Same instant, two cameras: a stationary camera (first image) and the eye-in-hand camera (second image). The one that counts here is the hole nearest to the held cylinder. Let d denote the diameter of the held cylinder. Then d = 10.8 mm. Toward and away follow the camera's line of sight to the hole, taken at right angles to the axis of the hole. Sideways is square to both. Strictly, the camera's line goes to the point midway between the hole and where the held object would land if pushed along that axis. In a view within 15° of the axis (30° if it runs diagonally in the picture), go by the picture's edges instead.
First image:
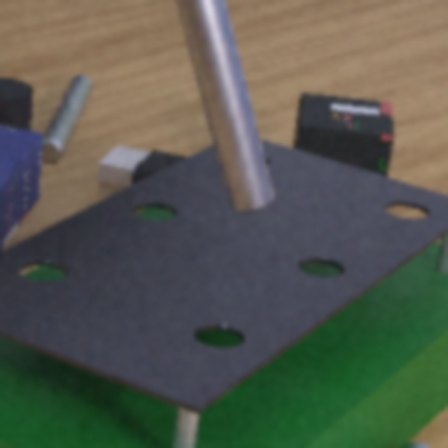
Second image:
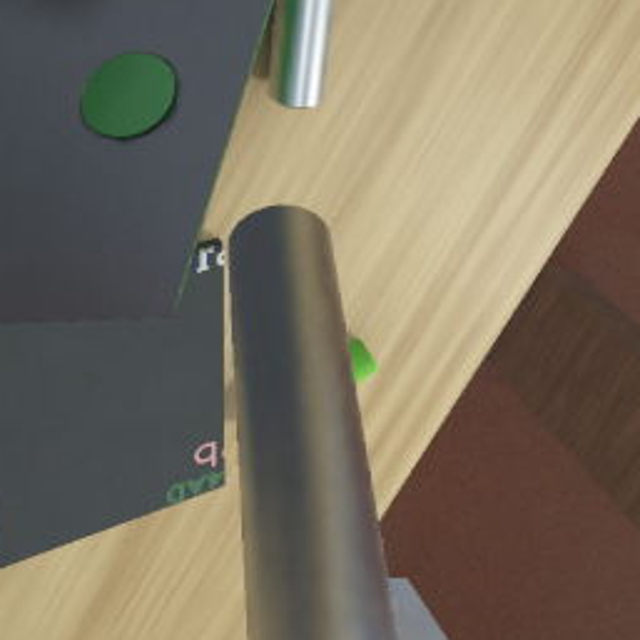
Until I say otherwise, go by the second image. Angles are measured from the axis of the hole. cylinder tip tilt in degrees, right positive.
20
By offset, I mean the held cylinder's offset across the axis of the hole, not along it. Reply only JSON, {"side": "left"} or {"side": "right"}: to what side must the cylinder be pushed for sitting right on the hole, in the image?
{"side": "left"}
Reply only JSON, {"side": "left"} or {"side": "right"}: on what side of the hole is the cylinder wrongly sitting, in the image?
{"side": "right"}
